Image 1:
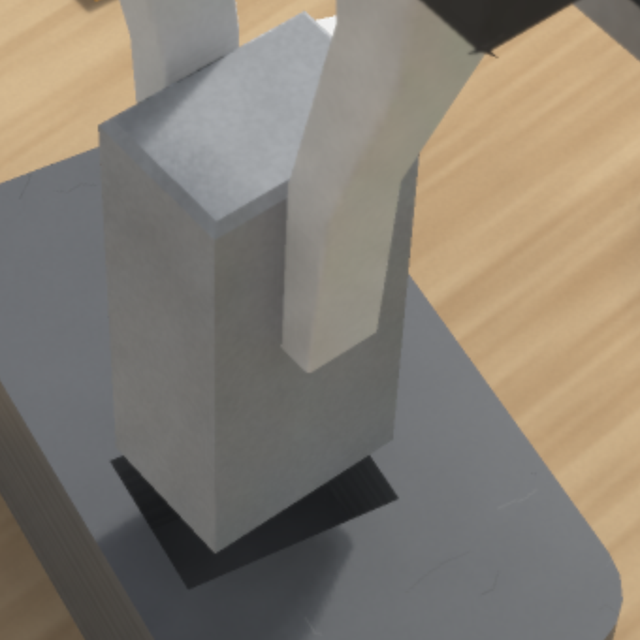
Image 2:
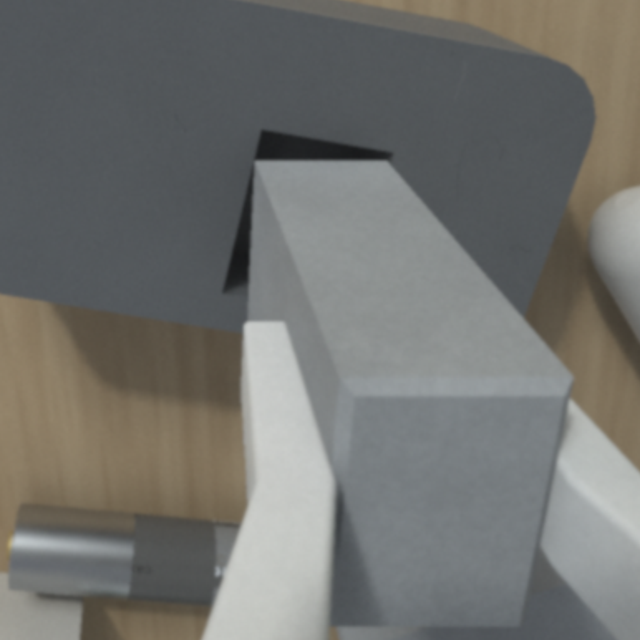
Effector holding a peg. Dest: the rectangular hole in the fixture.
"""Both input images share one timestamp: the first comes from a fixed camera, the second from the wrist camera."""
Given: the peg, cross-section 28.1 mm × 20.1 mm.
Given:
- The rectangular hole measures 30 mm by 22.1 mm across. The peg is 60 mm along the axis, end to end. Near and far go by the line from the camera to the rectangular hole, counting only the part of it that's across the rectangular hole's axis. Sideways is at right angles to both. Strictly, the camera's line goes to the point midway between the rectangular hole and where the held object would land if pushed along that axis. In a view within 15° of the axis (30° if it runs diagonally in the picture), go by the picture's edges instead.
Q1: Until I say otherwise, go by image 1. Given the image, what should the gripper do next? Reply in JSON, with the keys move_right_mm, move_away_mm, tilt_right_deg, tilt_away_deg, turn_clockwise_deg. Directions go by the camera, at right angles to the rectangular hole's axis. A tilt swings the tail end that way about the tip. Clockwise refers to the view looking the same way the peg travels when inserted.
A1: {"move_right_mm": 0.0, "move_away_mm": 0.0, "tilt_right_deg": 0, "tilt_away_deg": 0, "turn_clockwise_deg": 10}
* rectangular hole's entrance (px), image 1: [254, 479]
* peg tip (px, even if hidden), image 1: [254, 448]
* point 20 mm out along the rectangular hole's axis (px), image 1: [256, 383]
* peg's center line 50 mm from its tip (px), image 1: [259, 177]
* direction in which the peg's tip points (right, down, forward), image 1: [-0.03, 0.55, 0.83]
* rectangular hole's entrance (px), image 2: [305, 225]
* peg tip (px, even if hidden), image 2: [313, 242]
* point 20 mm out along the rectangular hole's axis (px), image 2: [331, 280]
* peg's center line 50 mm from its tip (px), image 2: [408, 446]
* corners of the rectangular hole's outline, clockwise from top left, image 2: [261, 129], [394, 152], [345, 314], [221, 293]
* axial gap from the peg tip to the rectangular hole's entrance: 6.7 mm
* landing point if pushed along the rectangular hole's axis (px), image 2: [305, 225]
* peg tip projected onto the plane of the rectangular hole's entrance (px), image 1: [254, 479]
